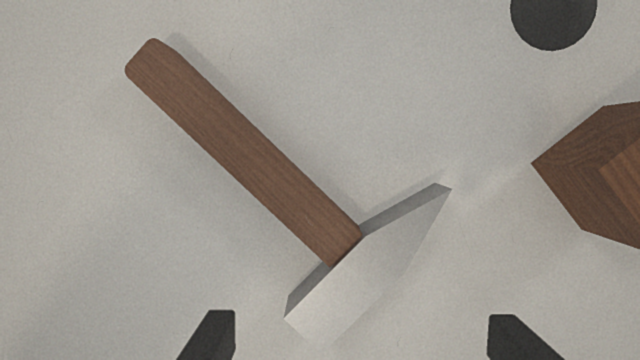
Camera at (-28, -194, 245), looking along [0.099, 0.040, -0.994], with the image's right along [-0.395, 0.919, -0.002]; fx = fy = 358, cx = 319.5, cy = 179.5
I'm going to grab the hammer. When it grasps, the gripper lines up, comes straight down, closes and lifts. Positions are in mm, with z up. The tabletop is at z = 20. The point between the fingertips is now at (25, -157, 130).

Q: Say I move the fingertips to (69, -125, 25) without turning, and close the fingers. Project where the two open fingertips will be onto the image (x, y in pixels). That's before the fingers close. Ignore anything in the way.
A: (294, 322) and (425, 324)

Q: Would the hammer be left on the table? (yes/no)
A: yes

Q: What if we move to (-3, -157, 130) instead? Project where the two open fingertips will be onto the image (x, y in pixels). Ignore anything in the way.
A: (268, 254) and (522, 258)

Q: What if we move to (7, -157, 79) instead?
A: (276, 239) and (453, 242)
